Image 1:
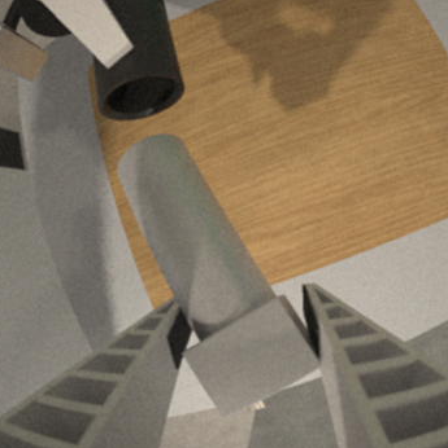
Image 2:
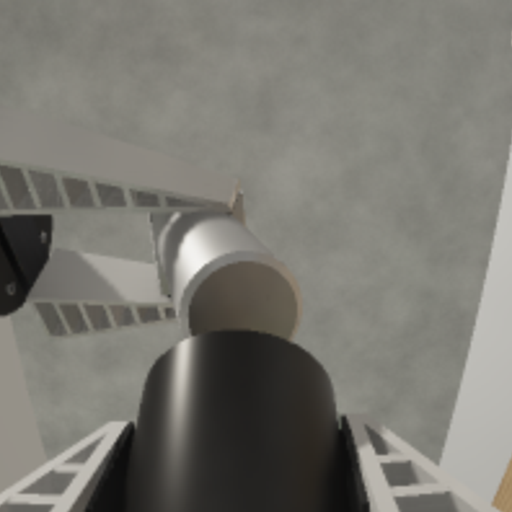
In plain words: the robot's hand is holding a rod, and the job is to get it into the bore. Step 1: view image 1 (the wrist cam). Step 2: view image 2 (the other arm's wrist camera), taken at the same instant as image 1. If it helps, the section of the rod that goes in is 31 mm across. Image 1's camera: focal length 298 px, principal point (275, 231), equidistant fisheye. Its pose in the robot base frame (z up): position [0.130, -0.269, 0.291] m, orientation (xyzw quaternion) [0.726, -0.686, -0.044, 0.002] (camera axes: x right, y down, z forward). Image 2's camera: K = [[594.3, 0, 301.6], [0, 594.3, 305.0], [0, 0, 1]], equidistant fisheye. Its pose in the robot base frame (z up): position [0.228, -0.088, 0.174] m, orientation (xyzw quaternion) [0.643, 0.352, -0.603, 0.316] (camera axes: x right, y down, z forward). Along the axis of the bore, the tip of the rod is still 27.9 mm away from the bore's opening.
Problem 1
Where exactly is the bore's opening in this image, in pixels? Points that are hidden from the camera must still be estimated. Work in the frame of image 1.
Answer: (142, 99)
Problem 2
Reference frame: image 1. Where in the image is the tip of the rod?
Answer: (150, 157)
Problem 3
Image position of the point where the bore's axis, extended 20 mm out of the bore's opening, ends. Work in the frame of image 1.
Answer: (150, 138)
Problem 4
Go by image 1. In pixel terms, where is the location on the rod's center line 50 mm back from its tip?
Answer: (203, 259)
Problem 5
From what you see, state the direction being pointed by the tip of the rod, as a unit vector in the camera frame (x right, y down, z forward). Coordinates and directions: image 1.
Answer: [-0.53, -0.82, 0.21]
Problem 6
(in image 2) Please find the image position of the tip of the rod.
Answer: (243, 315)
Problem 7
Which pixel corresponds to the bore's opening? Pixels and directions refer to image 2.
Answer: (238, 405)
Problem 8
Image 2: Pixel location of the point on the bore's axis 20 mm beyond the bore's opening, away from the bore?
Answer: (241, 344)
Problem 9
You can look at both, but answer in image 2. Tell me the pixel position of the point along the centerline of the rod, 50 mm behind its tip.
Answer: (212, 262)
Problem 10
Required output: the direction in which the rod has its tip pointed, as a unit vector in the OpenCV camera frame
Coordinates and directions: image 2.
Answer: [0.29, 0.32, -0.90]
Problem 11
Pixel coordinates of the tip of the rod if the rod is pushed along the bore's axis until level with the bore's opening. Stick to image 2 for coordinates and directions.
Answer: (240, 397)
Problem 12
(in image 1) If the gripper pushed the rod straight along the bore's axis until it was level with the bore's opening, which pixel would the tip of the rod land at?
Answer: (137, 101)
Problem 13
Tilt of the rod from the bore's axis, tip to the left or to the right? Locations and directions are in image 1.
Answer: Left
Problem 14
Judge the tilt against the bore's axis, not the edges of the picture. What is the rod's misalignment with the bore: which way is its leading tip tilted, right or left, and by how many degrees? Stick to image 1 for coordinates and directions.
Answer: Left, 10 degrees
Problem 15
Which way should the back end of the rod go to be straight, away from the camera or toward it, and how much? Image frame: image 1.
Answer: Away from the camera, 19 degrees.
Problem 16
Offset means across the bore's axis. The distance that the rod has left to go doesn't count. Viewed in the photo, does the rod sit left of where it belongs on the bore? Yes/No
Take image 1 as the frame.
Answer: Yes
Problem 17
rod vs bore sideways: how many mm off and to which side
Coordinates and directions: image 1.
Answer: 2 mm, left
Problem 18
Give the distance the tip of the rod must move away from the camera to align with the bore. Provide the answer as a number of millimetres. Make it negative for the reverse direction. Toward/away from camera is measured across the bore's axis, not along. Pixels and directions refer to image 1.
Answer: -1
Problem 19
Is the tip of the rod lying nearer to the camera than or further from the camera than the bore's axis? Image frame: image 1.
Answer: Further
